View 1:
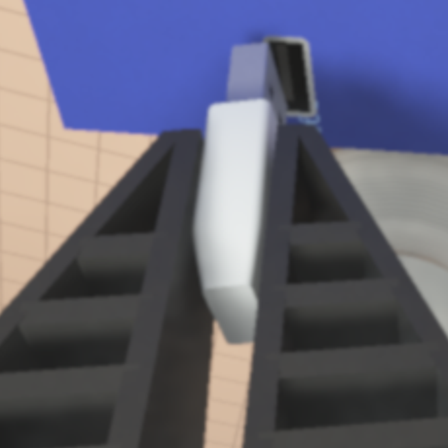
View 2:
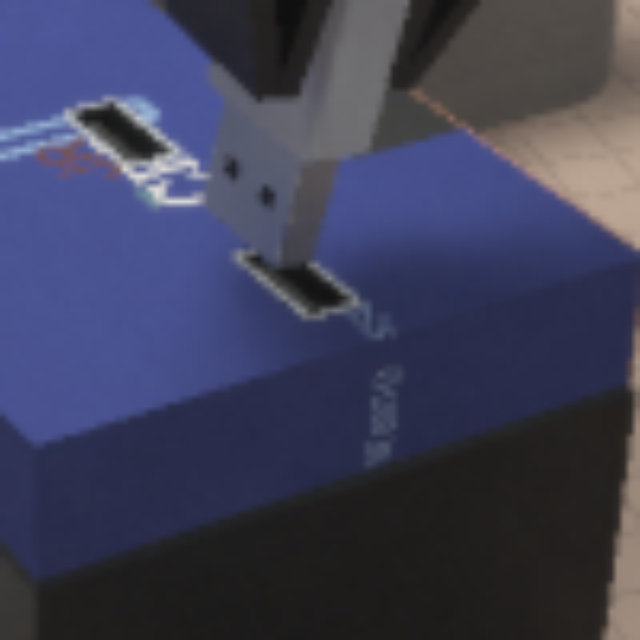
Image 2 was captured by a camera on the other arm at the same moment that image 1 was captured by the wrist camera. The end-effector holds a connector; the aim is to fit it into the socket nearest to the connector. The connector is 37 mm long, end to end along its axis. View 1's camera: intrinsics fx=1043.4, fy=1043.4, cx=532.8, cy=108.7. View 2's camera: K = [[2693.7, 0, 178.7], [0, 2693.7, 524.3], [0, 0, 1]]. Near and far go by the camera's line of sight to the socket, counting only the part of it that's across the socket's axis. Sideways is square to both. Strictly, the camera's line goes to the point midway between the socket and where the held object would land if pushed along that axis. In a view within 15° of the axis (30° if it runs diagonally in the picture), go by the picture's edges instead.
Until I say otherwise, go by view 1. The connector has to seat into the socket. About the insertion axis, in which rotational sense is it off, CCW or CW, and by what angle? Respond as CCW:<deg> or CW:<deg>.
CCW:5
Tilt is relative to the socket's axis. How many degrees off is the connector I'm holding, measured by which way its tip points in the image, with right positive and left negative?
-11°
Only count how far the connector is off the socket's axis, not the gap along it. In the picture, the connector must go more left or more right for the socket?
More right
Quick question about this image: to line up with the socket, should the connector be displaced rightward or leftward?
It should be displaced rightward.
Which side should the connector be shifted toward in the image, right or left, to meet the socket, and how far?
Right, 3.6 mm
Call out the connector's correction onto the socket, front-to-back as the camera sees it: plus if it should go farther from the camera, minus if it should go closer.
+1.8 mm
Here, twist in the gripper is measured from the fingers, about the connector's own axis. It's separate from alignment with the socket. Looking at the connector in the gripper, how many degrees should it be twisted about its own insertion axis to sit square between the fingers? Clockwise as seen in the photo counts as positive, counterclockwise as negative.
5°
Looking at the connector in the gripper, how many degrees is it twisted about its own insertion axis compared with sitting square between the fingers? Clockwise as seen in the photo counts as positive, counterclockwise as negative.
-5°
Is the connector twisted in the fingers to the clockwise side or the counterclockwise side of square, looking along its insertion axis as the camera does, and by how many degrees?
the counterclockwise side, 5 degrees
